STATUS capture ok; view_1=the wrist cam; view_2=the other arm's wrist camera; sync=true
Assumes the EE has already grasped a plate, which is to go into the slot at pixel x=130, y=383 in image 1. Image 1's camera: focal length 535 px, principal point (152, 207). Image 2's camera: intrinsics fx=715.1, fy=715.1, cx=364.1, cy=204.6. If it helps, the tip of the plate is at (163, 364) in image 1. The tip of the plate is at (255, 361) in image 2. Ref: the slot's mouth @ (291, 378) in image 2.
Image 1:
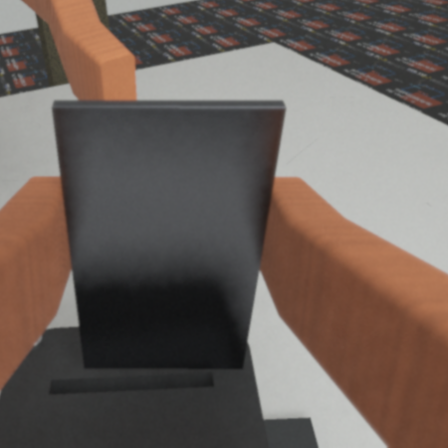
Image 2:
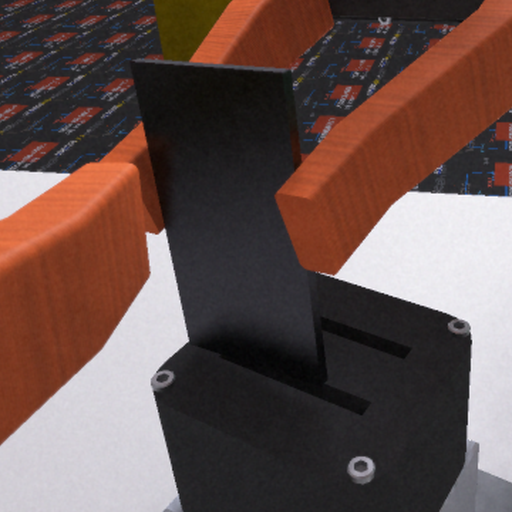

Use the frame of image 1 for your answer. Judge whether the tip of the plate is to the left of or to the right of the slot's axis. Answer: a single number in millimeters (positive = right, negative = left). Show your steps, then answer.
Leading end at (163, 364), slot at (130, 383)
Gap along the axis ≈ 3.8 mm
Pushed straight in, it lands at (164, 374)
Its miss has a component of 34.4 px right
Scale that way ≈ 3.67 px/mm
Offset = 34.4 / 3.67 = 9.4 mm
Final answer: 9.4

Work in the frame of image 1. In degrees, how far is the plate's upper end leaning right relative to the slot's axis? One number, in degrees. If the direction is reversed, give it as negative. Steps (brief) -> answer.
Leading end at (163, 364)
50 mm back along its center line: (166, 219)
If it were straight, that would be at (147, 211)
The difference has a component of 17.4 px right
At about 4.61 px/mm, that's 17.4 / 4.61 = 3.8 mm
Its upper end leans asin(3.8 / 50) = 4° that way, so its leading end points left
Final answer: 4

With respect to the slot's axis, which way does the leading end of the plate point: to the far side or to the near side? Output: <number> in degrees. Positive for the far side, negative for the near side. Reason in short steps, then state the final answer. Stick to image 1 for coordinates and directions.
If it were straight, the plate would be seen about 40° from end-on
It's seen about 37° from end-on
Its upper end leans 40 - 37 = 3° to the near side, so its leading end points to the far side
Final answer: 3

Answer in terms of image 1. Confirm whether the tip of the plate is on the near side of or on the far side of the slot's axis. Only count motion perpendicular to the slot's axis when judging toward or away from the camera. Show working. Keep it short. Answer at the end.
Image 1: leading end at (163, 364), slot at (130, 383)
Image 2: leading end at (255, 361), slot at (291, 378)
Let g be the gap along the axis, d the offset away from image 1's camera, and s the offset to the right in image 1
s ≈ 9.4 mm
In image 1 it looks 3.1 mm out along the axis: 0.63 g + 0.78 d - 0.04 s = 3.1
In image 2 it looks 5.5 mm out along the axis: 0.73 g - 0.58 d + 0.37 s = 5.5
Solving: g = 3.8 mm, d = 1.4 mm
Final answer: Far side
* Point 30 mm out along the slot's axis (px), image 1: (117, 301)
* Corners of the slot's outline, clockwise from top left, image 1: (51, 379), (212, 371), (214, 386), (48, 394)
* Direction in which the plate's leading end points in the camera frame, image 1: [0.00, 0.80, 0.60]
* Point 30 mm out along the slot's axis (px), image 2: (280, 283)
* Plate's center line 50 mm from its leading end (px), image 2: (225, 182)
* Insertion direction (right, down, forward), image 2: [0.03, 0.87, 0.50]
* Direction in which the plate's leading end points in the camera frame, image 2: [0.08, 0.91, 0.41]
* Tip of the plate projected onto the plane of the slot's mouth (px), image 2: (257, 372)

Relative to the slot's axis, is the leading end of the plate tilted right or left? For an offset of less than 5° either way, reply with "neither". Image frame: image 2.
neither

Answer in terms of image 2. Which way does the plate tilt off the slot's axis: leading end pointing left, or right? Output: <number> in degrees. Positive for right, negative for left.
1
